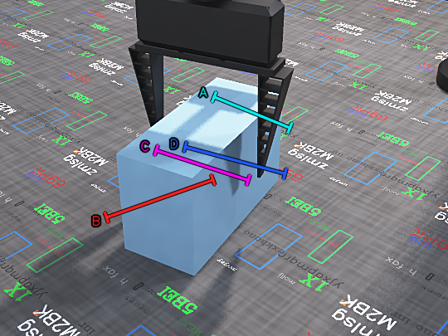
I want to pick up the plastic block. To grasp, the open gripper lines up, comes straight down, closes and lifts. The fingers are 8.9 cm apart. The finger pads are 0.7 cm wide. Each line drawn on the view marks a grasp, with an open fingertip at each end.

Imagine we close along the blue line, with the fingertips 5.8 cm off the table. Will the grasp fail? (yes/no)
yes
